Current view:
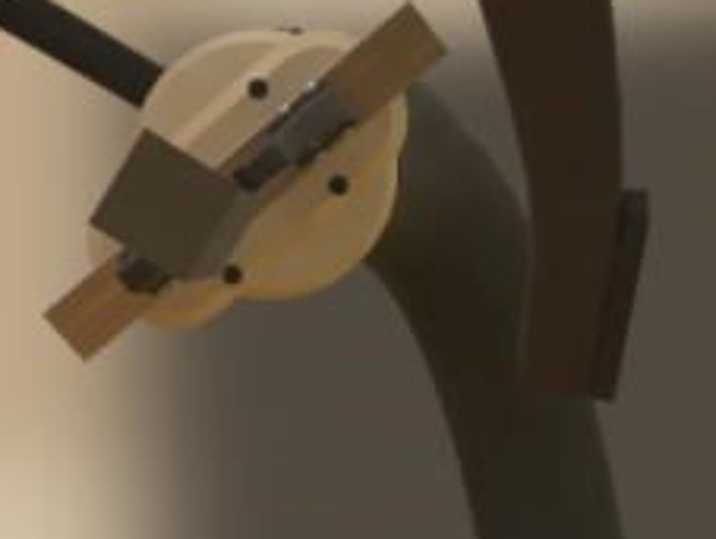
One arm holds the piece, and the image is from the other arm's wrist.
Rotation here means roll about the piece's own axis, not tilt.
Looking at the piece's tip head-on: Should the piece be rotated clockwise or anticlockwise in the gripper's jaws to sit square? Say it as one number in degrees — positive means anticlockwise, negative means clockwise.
-18

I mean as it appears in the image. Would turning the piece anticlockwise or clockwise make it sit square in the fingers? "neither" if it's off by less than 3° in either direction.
clockwise

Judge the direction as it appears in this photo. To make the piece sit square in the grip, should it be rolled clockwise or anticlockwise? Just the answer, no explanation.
clockwise

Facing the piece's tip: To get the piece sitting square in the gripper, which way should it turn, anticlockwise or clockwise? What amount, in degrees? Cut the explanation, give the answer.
clockwise, 18°
